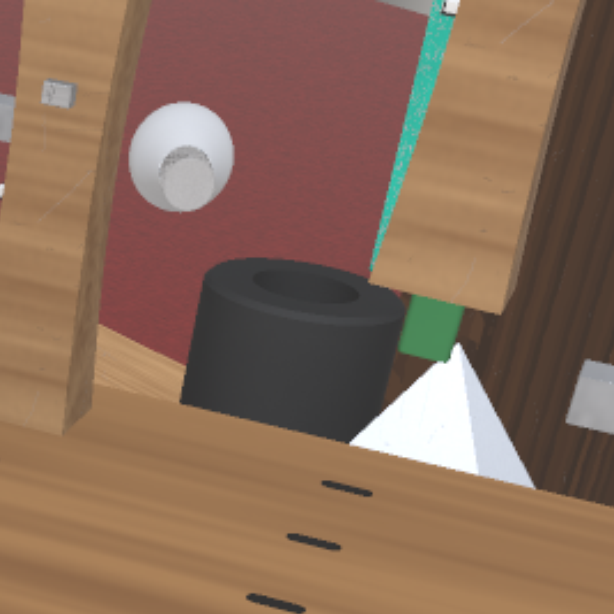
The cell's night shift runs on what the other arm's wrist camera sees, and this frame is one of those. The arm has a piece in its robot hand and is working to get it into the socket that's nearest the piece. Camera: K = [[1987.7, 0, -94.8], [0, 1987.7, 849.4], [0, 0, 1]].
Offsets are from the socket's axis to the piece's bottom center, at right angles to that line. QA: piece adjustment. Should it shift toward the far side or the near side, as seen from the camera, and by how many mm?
Far side, 1.0 mm

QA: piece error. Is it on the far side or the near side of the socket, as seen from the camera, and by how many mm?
Near side, 1.0 mm

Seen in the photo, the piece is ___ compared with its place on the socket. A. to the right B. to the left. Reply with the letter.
A

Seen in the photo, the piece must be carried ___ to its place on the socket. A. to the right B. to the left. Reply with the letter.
B
